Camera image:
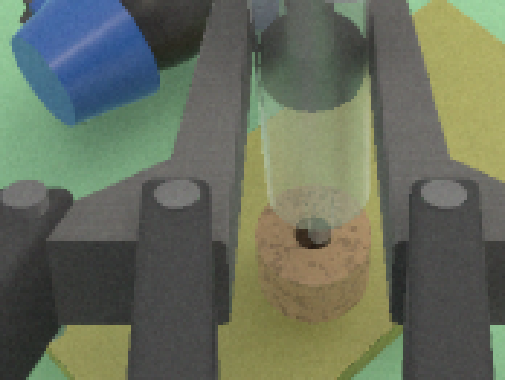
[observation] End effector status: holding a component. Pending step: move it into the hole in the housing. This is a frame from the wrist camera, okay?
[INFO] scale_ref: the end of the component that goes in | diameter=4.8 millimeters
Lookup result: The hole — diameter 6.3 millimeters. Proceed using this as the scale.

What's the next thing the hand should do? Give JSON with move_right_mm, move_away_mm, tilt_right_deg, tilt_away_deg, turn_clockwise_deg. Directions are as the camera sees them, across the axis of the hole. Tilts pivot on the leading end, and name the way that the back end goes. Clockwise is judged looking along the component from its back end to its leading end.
{"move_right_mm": -1.2, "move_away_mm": 0.2, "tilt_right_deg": 2, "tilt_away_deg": -5, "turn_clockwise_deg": 0}
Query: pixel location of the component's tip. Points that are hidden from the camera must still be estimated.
[320, 233]
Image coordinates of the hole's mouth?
[313, 233]
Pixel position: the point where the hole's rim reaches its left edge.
[294, 232]
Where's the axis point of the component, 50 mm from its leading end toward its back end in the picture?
[309, 12]
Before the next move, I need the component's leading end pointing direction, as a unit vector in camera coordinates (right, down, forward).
[0.04, 0.71, 0.70]
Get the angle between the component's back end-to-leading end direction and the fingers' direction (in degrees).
75.2°
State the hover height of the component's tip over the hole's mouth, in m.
0.0003 m
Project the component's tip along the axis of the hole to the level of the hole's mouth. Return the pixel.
[320, 234]
